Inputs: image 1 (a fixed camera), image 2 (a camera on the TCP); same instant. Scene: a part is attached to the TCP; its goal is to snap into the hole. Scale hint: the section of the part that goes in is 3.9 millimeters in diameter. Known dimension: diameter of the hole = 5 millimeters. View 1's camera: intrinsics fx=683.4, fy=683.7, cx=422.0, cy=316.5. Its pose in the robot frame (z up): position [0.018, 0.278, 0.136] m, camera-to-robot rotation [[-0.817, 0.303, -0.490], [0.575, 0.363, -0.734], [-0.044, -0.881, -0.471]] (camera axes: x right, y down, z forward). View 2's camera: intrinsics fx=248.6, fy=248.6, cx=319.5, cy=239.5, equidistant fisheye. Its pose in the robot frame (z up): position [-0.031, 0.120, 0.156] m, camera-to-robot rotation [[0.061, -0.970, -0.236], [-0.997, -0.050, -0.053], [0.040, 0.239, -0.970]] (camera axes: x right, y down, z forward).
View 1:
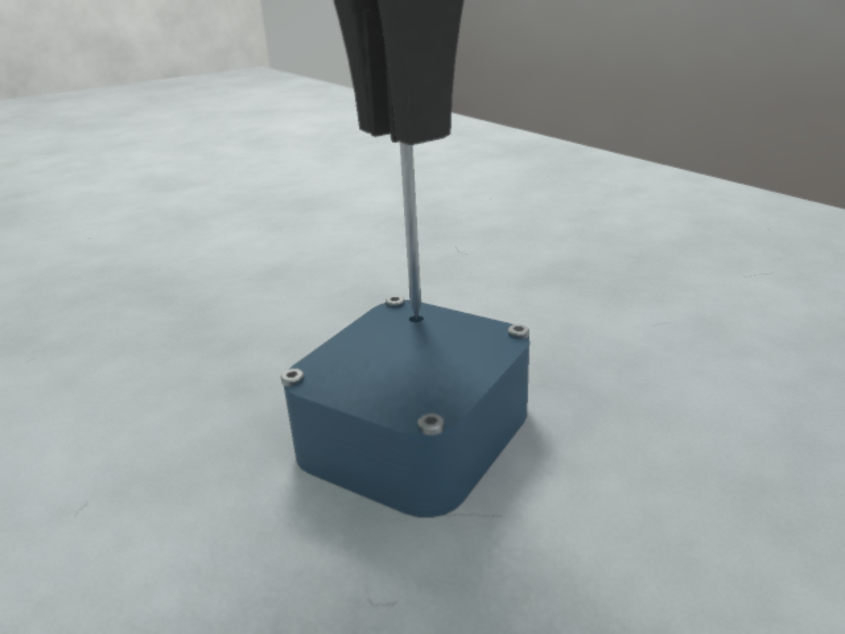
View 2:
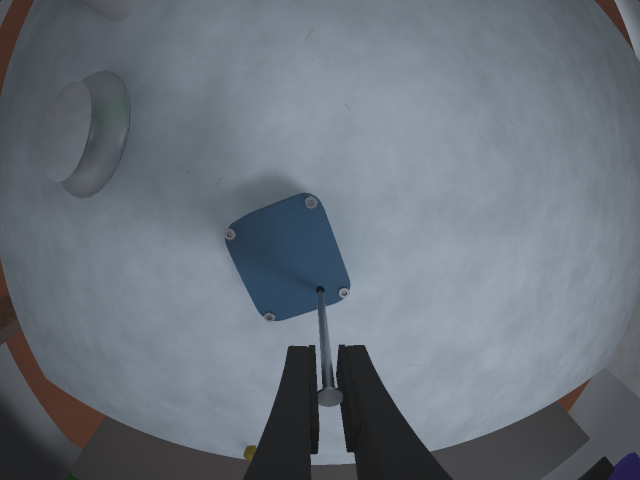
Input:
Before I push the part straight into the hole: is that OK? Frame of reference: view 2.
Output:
Yes. It's lined up and straight, so guide it straight in.
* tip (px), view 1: (416, 318)
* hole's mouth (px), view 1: (416, 319)
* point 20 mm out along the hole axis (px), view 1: (413, 263)
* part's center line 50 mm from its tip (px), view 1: (407, 171)
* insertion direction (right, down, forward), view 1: [0.04, 0.88, 0.47]
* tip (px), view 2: (320, 290)
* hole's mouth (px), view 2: (320, 290)
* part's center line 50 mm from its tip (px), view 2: (324, 343)
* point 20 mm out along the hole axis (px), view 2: (321, 307)
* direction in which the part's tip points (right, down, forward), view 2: [-0.03, -0.23, 0.97]
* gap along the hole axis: 0 mm
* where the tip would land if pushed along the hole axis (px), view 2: (320, 290)
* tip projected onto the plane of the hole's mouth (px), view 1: (416, 318)
